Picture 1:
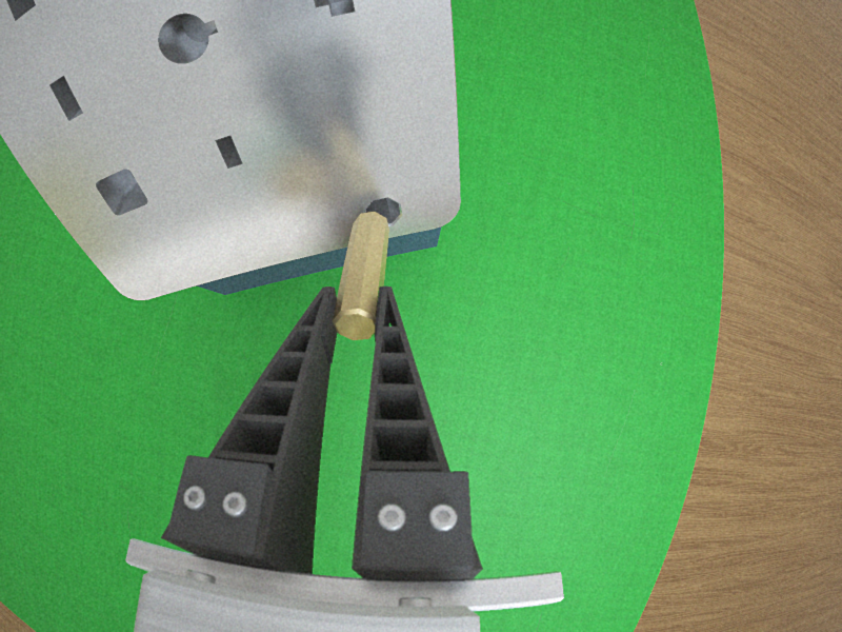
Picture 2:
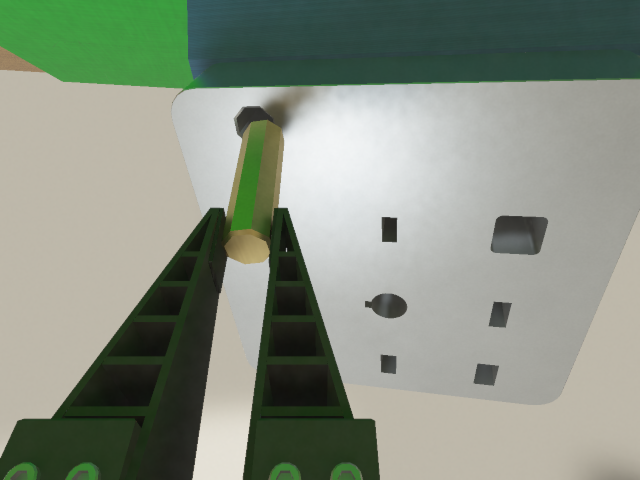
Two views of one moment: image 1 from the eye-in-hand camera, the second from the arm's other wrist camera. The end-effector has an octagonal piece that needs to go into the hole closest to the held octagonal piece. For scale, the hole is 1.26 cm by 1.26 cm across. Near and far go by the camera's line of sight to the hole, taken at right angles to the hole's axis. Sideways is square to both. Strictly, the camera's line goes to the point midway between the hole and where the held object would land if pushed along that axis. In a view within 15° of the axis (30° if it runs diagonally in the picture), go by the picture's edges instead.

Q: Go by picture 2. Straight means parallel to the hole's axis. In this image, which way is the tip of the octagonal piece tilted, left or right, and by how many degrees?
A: Left, 13 degrees
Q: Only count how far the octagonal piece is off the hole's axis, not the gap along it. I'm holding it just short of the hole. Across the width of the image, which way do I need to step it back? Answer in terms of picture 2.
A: To the left.
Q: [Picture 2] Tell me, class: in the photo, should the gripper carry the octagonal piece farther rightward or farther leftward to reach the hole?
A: It should carry it farther leftward.
